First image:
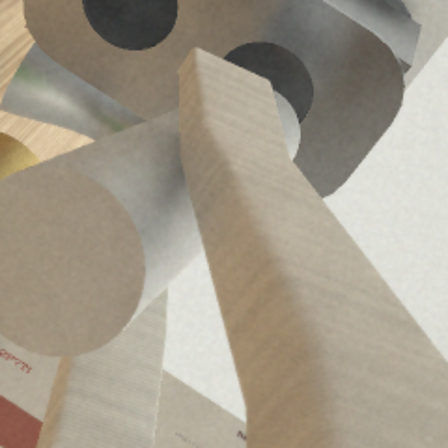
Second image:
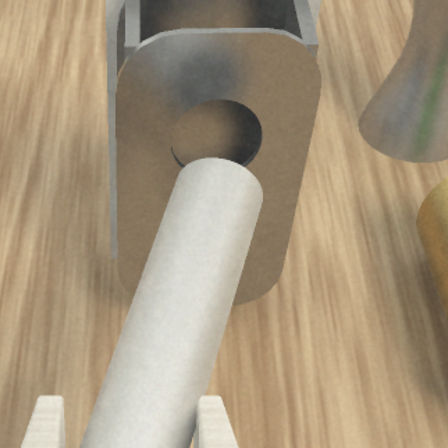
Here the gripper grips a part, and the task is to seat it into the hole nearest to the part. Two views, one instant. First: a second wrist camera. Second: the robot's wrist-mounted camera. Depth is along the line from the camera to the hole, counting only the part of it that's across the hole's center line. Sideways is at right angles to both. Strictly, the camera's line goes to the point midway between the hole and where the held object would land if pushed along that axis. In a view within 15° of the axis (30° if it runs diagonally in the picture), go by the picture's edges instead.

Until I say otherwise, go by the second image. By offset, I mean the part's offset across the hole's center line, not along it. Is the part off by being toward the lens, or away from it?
Toward the lens, 1.8 mm.
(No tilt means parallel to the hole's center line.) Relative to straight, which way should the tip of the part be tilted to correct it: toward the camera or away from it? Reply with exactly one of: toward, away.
away
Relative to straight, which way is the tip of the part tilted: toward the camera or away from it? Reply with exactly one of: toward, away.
toward
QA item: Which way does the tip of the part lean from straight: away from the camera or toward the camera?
The tip leans 6° toward the camera.
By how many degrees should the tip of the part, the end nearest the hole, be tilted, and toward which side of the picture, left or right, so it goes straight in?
18° to the left
